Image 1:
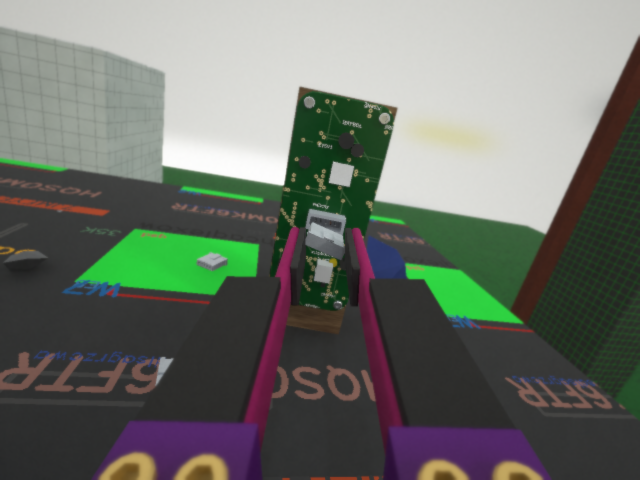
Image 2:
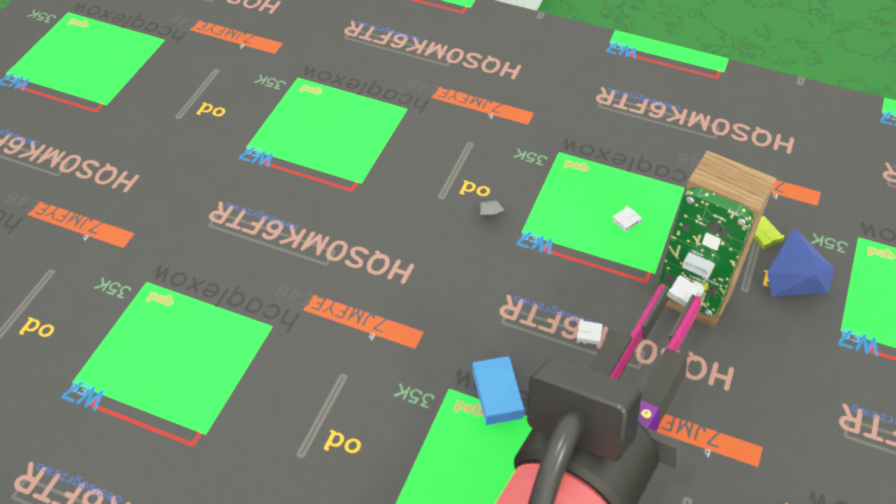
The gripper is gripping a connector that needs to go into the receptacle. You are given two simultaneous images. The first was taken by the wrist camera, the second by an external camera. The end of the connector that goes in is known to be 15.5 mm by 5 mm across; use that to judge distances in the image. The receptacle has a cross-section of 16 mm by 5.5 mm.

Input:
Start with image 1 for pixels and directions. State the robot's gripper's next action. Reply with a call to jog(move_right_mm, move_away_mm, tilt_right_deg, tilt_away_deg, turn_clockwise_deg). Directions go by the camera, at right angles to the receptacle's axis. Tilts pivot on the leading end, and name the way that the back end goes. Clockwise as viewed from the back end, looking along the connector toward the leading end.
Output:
jog(0.0, 0.0, 0, 0, -13)
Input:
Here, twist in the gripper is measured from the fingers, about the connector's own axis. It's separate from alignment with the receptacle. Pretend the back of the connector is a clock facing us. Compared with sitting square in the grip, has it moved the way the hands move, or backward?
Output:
It has moved the way the hands move, 24°.
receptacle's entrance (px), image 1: x=325, y=224
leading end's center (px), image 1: x=325, y=233
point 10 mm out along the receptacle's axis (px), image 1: x=325, y=230
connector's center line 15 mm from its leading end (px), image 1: x=325, y=245
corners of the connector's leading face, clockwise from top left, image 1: x=312, y=221, x=343, y=235, x=338, y=244, x=307, y=231
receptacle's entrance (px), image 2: x=696, y=269
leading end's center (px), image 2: x=688, y=283
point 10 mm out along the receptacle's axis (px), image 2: x=690, y=279
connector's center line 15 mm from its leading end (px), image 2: x=679, y=298
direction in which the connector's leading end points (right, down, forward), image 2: [0.52, -0.67, 0.53]
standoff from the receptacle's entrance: 13.8 mm
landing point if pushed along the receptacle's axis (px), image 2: x=696, y=269
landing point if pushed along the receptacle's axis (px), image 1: x=325, y=224
